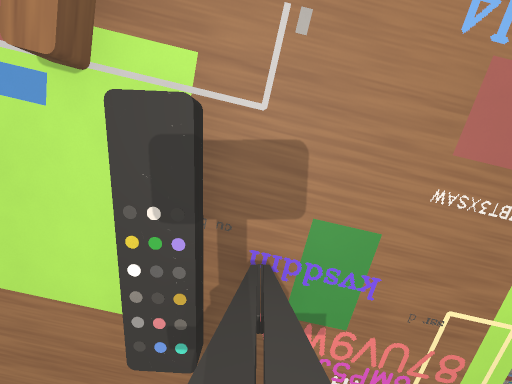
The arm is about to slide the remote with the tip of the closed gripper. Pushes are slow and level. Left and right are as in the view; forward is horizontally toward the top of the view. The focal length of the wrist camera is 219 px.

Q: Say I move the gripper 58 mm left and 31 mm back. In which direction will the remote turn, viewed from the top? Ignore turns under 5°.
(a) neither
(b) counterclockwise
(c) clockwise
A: c

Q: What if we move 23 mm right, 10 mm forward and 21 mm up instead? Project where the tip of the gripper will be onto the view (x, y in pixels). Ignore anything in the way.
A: [307, 278]

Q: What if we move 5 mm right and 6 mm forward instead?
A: [269, 264]

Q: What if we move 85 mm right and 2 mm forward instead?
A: [408, 272]
